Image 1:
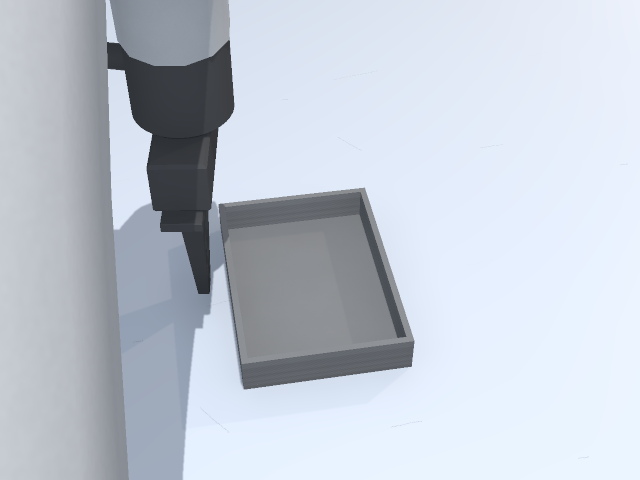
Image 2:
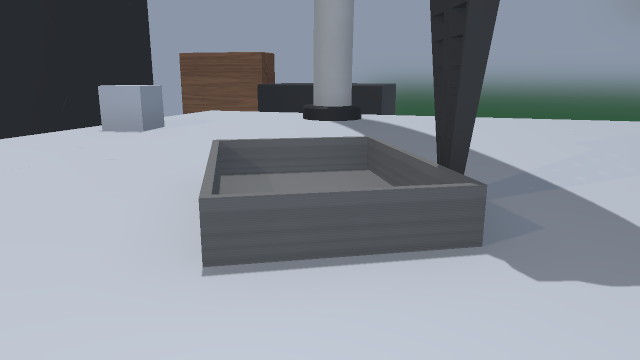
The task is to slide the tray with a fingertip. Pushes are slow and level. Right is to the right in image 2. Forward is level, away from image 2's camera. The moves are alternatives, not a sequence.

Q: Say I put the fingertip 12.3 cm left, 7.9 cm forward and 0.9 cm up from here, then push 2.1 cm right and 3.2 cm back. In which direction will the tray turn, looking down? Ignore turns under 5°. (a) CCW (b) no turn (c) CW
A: b

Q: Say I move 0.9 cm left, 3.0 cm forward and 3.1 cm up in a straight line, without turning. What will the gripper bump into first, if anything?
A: Nothing

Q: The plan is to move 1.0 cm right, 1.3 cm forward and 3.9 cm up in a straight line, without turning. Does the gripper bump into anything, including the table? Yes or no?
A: No

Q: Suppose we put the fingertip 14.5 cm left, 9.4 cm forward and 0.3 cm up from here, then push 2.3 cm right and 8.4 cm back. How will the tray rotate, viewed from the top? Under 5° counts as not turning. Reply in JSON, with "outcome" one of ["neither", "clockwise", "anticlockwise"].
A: {"outcome": "anticlockwise"}

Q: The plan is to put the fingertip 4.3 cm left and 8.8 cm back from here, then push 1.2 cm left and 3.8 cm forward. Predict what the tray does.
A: It slides along with almost no turn.

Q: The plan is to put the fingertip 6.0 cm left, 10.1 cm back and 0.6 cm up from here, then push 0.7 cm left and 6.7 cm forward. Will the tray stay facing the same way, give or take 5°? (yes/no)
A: yes

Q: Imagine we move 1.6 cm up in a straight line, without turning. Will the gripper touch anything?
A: No.
